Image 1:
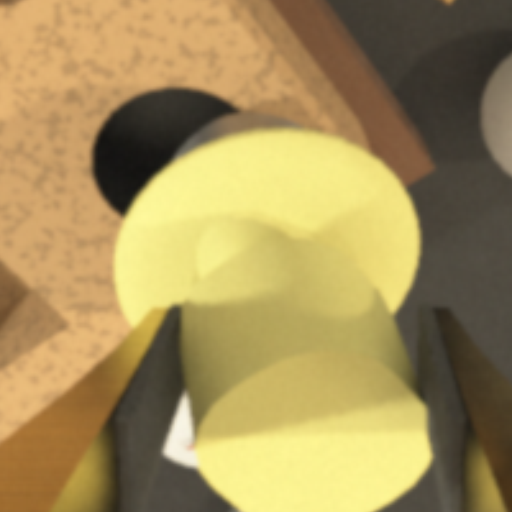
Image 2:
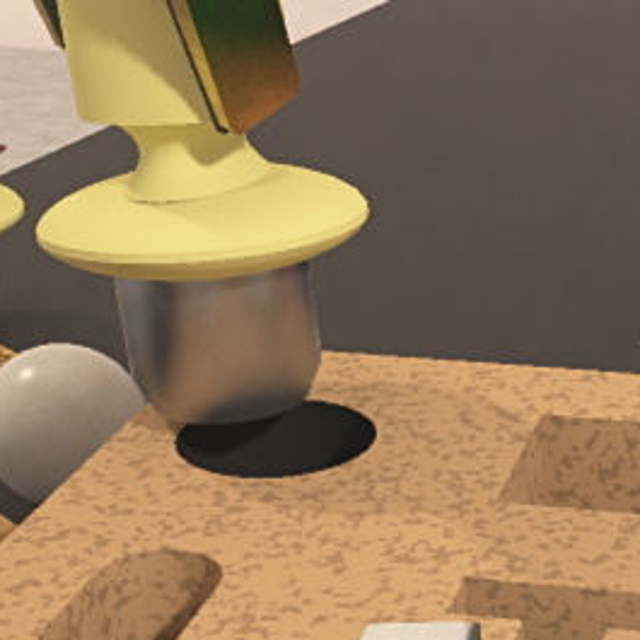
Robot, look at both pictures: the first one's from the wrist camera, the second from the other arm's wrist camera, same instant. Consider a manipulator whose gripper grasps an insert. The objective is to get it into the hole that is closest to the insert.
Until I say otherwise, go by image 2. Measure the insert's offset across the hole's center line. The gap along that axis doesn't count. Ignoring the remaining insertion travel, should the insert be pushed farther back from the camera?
No.
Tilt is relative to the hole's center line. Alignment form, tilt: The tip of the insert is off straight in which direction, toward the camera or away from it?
The tip is off straight by 4° toward the camera.
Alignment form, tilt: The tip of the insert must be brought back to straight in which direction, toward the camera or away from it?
The tip must be brought back 4° away from the camera.
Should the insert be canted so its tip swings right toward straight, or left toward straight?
Left
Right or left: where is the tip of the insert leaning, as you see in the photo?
right
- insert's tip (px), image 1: (245,171)
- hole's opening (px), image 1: (178,164)
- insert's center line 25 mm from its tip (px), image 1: (268,257)
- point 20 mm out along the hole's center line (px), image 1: (179,229)
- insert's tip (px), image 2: (232,398)
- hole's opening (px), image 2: (276,436)
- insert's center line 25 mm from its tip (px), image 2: (206,230)
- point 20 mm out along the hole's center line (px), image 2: (262,304)
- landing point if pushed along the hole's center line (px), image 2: (234,414)
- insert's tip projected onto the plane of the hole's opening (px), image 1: (244,164)
